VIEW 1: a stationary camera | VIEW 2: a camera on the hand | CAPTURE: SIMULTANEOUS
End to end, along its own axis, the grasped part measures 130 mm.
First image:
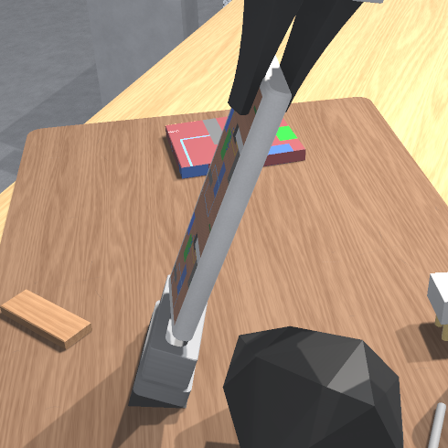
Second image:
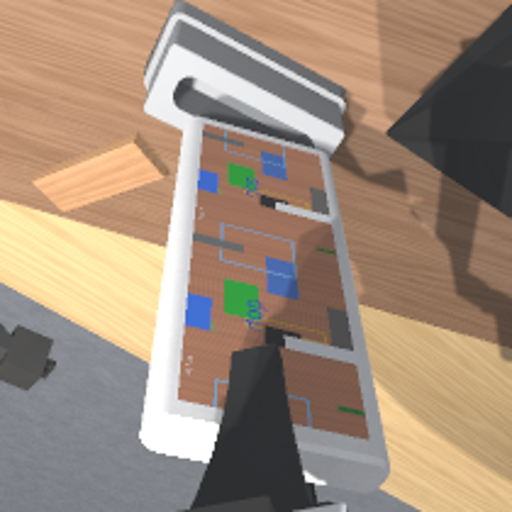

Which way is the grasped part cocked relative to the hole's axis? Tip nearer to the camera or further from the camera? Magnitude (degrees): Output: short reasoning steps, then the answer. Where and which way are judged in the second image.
If it were straight, the grasped part would be seen about 27° from end-on
It's seen about 25° from end-on
Its rear end leans 27 - 25 = 2° nearer to the camera, so its tip points further from the camera
So: further, 2°
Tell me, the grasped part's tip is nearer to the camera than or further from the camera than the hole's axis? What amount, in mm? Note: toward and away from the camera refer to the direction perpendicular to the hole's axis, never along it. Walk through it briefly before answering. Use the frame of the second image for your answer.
The second image: tip at (257, 147), hole at (245, 122)
The first image: tip at (179, 309), hole at (181, 314)
Let g be the gap along the axis, d the offset away from the second image's camera, and s the offset to the right in the second image
s ≈ 3.9 mm
In the second image it looks 7.3 mm out along the axis: 0.43 g + 0.9 d - 0.02 s = 7.3
In the first image it looks 1.9 mm out along the axis: 0.77 g - 0.33 d - 0.54 s = 1.9
Solving: g = 7.2 mm, d = 4.7 mm
So: further, 4.7 mm
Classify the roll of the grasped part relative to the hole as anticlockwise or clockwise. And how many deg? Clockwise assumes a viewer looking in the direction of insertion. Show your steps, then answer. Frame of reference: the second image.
Across its tip, its midline runs from (187, 128) to (324, 166)
Matched to the hole, that would run from (192, 115) to (318, 178)
So it's rolled about 11° anticlockwise
So: anticlockwise, 11°
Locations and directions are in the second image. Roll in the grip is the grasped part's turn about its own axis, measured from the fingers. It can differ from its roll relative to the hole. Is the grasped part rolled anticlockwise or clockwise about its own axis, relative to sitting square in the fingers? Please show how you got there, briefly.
Across its tip, its midline runs from (187, 128) to (324, 166)
Square in the fingers, that would run from (189, 165) to (327, 129)
So it's rolled about 32° clockwise
So: clockwise
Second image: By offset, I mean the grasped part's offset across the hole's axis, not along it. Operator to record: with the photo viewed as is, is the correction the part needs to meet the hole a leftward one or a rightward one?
Leftward
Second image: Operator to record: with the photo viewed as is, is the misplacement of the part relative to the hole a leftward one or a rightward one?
Rightward
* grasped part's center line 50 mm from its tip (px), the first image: (210, 229)
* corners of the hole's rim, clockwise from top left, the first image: (177, 283), (198, 289), (186, 348), (164, 342)
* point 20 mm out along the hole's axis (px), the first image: (191, 284)
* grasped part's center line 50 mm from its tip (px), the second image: (260, 230)
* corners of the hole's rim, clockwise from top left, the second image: (183, 71), (319, 141), (301, 169), (167, 103)
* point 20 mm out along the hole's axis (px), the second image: (244, 153)
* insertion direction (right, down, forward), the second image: [0.02, -0.70, 0.71]
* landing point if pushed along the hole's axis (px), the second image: (257, 136)
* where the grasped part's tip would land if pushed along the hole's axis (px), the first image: (176, 320)
